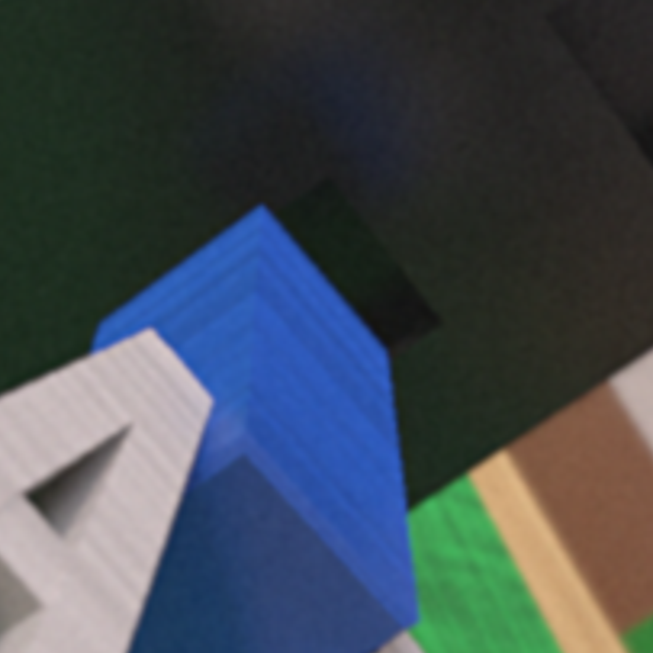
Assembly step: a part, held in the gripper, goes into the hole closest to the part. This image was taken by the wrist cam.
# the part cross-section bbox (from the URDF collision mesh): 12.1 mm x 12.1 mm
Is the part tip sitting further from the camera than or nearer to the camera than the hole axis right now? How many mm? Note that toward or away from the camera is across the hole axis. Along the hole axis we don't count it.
3.3 mm nearer
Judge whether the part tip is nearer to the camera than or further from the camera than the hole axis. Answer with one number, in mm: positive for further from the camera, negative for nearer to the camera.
-3.3
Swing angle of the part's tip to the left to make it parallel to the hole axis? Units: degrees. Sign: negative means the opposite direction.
-5
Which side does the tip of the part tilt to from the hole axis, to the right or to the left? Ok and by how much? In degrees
5° left
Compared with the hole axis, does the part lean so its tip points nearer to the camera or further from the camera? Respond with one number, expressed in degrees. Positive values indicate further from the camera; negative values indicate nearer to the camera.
-1
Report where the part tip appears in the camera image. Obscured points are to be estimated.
[245, 334]
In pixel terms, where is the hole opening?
[309, 304]
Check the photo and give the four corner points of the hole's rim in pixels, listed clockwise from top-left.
[172, 285], [328, 175], [444, 324], [291, 428]
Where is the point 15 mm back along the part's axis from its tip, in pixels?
[235, 457]
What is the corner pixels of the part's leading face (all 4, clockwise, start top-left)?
[114, 321], [260, 214], [373, 347], [231, 449]
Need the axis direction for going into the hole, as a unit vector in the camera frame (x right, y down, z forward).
[-0.03, -0.27, 0.96]
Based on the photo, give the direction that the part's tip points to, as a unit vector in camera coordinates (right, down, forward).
[-0.11, -0.30, 0.95]
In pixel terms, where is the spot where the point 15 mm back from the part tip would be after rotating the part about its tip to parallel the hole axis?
[211, 448]
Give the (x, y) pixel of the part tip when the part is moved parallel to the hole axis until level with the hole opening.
[270, 250]
